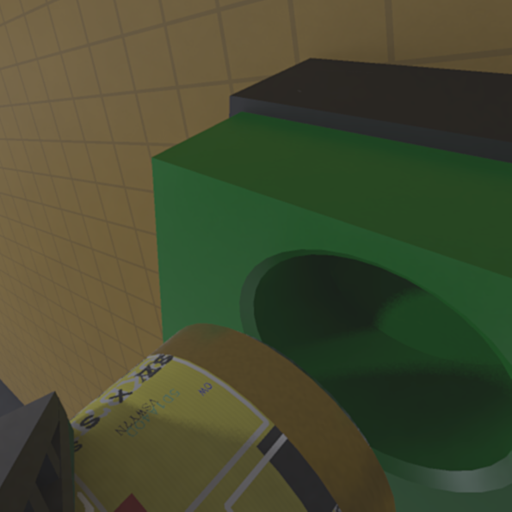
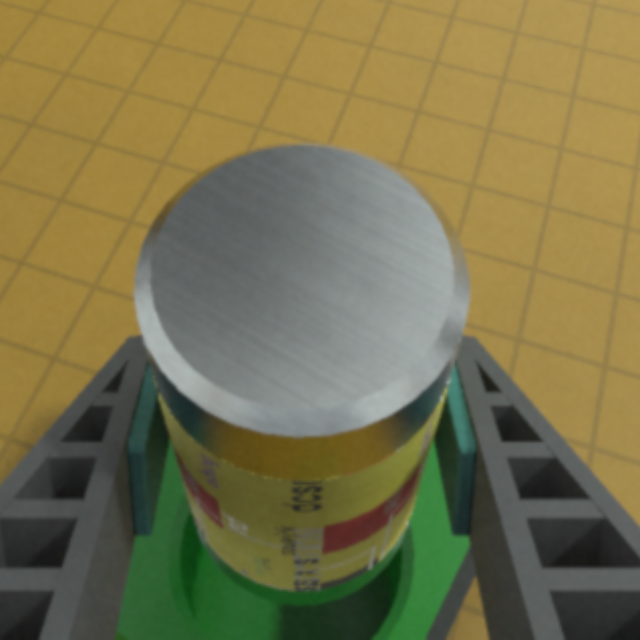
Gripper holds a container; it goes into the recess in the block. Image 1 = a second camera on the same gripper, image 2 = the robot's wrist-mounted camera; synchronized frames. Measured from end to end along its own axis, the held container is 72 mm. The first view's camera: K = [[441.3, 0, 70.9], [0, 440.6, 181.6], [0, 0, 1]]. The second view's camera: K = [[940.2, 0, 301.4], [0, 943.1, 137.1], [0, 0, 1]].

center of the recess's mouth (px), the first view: x=354, y=365
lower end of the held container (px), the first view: x=266, y=420
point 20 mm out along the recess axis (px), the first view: x=292, y=442
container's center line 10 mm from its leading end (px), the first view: x=228, y=463
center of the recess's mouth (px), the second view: x=291, y=547
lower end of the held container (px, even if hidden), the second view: x=301, y=488
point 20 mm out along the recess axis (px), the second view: x=289, y=512
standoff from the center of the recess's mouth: 19.2 mm
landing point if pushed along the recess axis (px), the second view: x=301, y=523
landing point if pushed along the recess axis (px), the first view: x=326, y=352
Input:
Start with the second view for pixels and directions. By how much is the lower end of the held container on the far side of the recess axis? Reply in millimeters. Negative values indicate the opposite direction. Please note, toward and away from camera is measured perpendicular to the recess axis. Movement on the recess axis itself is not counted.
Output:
4.1
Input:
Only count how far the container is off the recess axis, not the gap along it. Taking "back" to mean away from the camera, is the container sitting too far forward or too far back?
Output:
too far back
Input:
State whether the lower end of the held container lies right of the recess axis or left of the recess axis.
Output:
right
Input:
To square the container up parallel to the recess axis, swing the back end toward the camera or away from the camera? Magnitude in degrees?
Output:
0°
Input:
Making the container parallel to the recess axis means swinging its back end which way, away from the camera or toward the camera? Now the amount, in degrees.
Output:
0°
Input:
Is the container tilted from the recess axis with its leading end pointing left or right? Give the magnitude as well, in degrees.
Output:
0°
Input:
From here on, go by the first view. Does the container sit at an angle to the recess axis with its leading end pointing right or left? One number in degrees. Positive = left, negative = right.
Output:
0
